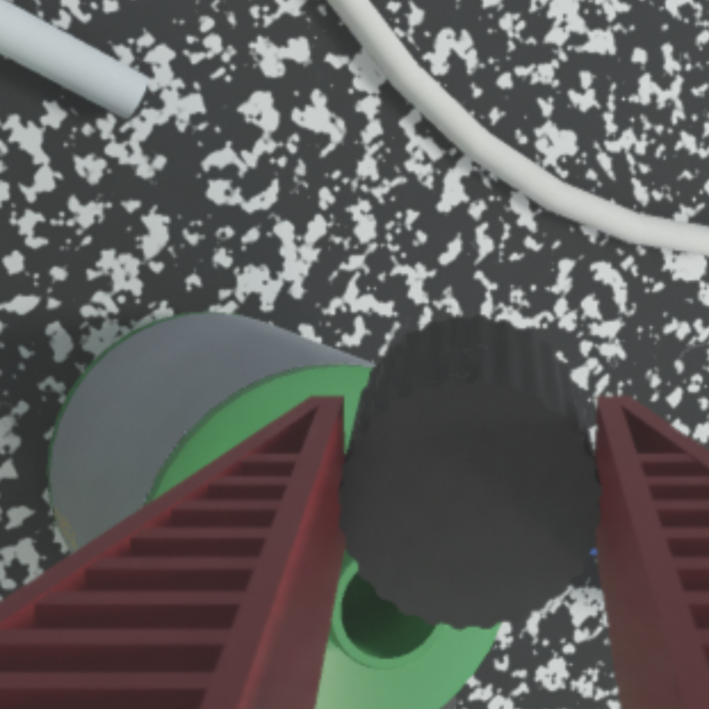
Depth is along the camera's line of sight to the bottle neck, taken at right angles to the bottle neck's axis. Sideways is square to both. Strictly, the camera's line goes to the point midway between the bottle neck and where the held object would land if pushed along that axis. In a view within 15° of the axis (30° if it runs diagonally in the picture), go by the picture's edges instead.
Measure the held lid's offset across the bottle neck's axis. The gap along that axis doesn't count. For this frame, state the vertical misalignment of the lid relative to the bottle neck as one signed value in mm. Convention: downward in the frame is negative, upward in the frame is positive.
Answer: +20.6 mm
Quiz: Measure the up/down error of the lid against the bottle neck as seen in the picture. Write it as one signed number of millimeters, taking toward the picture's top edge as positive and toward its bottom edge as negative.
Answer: +20.6 mm
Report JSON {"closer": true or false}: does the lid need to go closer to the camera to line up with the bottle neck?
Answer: {"closer": false}
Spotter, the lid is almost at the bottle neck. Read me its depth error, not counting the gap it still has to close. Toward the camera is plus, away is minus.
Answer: +22.0 mm
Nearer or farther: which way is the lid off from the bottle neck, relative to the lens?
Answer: Nearer
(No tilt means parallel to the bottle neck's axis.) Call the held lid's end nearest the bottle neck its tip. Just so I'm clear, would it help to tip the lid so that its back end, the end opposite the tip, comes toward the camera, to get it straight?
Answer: No
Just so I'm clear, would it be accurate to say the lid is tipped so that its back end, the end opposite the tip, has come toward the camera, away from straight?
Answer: Yes
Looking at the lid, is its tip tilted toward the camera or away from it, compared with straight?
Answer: away
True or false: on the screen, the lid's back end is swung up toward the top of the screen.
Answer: False
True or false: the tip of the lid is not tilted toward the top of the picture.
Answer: False
